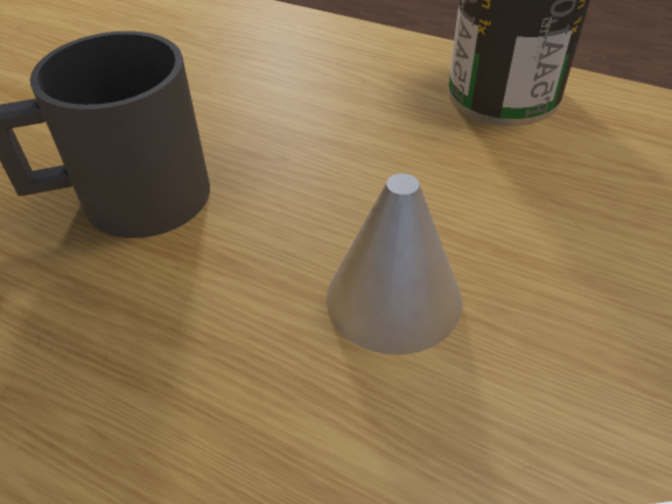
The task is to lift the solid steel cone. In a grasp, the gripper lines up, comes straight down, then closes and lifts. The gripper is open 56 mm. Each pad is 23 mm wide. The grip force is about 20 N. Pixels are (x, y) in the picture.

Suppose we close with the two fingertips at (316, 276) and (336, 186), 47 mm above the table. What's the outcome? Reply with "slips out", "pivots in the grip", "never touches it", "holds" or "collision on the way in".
never touches it
